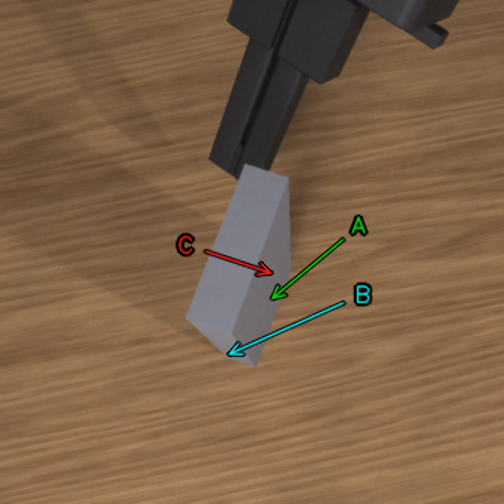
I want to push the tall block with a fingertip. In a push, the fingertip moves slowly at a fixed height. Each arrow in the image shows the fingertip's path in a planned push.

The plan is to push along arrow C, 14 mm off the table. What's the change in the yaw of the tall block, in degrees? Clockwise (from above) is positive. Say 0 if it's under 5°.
38
